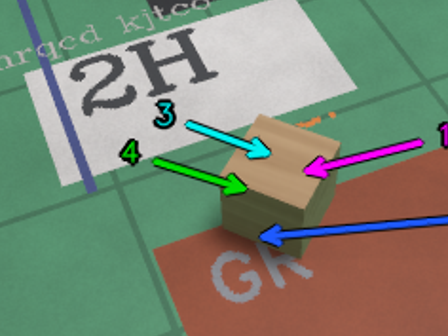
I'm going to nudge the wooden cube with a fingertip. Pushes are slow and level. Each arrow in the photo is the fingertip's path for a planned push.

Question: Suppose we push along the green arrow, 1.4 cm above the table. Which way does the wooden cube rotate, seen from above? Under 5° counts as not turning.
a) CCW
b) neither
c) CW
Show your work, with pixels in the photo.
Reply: The push goes from [156, 161] to [243, 188].
In the photo, it goes mostly right.
The center of mass is at [279, 186]. Projected to the push's height, it's at [280, 179].
The push's line passes below the center of mass.
Pushing right, below the center of mass, turns it counterclockwise.
Answer: a
